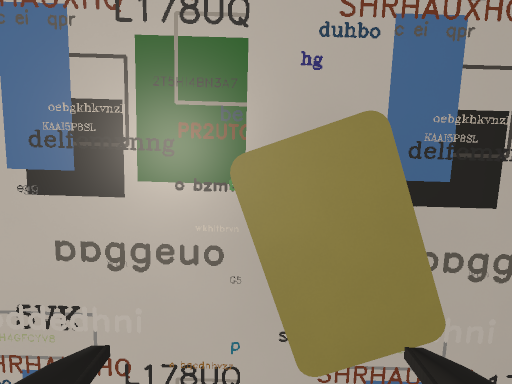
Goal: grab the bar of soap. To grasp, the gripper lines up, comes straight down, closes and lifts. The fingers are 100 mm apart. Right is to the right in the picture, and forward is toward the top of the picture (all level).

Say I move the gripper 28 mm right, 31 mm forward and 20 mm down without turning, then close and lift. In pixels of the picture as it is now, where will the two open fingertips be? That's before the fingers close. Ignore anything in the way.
(201, 244) and (455, 245)

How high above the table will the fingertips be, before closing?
13 mm

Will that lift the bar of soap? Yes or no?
Yes

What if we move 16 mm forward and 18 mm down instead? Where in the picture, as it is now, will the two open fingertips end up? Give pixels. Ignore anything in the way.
(130, 282) and (383, 283)
